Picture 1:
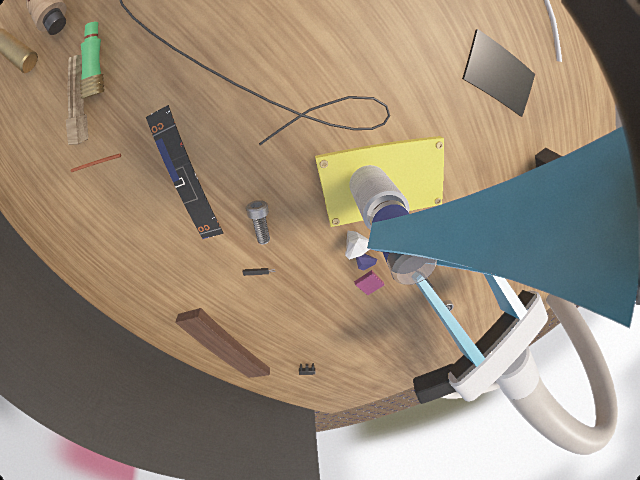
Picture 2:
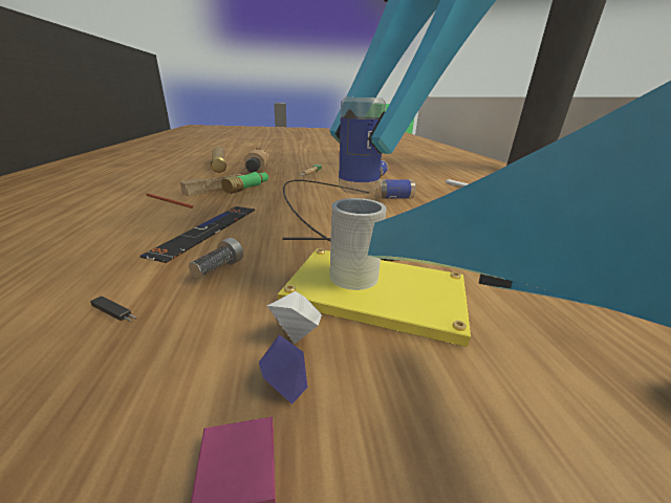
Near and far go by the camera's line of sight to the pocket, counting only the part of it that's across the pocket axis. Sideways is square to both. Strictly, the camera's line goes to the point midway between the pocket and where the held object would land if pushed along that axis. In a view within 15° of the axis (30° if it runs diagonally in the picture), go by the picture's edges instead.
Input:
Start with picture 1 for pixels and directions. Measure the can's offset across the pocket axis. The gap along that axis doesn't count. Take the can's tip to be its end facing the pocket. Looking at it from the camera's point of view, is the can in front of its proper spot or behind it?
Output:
front
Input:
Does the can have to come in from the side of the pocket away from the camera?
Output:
No
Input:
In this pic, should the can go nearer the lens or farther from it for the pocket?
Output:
Farther
